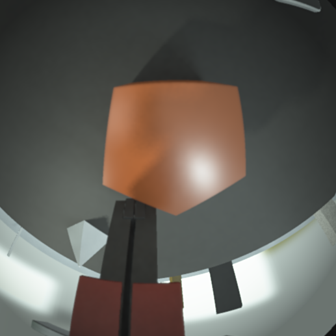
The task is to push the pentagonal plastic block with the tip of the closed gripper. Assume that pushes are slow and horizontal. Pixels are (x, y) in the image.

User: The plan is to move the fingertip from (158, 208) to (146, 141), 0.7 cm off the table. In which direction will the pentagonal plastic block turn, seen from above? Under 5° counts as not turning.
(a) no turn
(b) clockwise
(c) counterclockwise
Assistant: b
